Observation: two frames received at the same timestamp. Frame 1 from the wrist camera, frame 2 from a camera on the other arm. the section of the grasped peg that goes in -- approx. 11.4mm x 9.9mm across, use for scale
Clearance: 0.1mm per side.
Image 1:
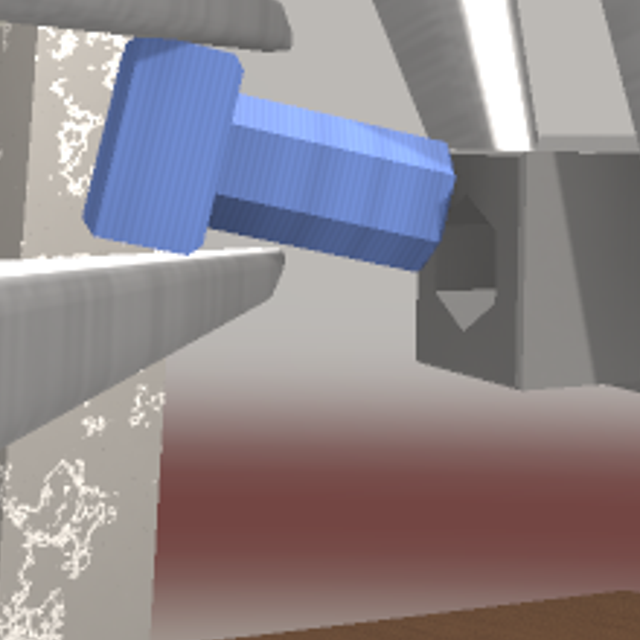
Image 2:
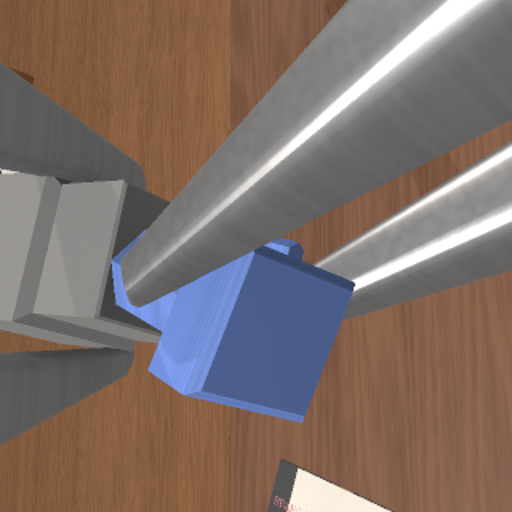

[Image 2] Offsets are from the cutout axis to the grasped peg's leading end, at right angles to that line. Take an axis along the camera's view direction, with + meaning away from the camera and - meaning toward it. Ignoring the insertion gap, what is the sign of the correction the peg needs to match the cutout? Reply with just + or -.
+
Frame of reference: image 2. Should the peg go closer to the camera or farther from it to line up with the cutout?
Farther
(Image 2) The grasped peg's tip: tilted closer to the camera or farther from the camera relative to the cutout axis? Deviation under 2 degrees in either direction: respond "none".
farther
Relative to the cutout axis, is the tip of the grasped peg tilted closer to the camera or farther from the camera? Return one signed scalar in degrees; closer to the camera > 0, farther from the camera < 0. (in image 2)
-16
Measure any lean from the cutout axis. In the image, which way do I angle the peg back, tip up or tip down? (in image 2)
Tip down
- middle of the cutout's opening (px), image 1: (464, 262)
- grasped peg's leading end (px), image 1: (435, 208)
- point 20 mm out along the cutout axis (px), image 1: (243, 268)
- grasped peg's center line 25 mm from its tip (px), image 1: (142, 142)
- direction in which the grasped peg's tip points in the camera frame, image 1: [0.94, 0.23, 0.27]
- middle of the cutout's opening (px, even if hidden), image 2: (164, 267)
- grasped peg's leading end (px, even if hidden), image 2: (148, 272)
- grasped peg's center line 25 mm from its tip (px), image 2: (262, 329)
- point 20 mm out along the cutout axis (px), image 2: (287, 270)
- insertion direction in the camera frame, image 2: [-0.80, -0.01, 0.60]
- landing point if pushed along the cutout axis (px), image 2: (137, 272)
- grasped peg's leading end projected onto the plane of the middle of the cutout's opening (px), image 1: (455, 208)
